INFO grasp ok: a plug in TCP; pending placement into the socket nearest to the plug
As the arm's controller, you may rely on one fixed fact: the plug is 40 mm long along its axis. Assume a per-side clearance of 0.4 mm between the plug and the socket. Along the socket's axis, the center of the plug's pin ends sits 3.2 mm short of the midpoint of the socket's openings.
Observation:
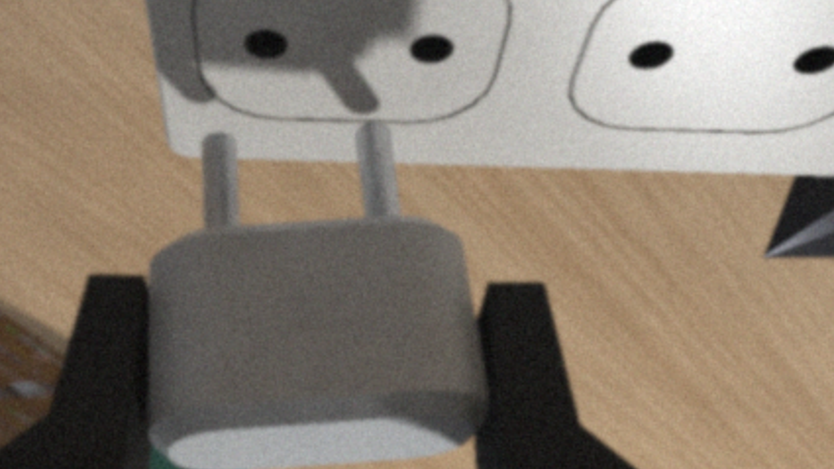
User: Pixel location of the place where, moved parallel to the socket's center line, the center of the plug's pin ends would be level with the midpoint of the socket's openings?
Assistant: [296, 114]

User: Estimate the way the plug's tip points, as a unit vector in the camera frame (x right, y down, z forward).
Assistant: [-0.07, -0.88, 0.47]

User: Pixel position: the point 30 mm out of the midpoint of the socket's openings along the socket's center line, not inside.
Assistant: [348, 276]

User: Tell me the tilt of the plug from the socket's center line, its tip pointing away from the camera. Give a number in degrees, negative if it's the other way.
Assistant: -2

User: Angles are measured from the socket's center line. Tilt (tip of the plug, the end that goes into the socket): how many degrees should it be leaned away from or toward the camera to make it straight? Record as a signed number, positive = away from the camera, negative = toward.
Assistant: 2°

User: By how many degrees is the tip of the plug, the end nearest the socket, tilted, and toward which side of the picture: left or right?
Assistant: 6° to the left

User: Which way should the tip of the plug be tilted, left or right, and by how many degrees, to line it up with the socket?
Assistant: Right, 6 degrees

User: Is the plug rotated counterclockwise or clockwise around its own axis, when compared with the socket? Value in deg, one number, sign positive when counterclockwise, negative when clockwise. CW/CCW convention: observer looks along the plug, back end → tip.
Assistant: 1

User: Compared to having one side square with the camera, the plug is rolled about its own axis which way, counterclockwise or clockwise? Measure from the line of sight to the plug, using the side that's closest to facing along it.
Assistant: clockwise

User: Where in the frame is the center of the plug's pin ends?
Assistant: [295, 134]

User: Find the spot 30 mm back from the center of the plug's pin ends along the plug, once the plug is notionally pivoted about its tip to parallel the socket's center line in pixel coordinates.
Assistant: [288, 356]

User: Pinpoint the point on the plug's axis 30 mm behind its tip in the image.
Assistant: [314, 360]

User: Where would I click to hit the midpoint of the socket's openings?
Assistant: [348, 46]

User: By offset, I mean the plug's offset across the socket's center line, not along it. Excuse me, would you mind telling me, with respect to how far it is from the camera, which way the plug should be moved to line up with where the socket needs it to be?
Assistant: Nearer the camera

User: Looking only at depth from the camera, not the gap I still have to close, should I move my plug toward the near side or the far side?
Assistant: Toward the near side.
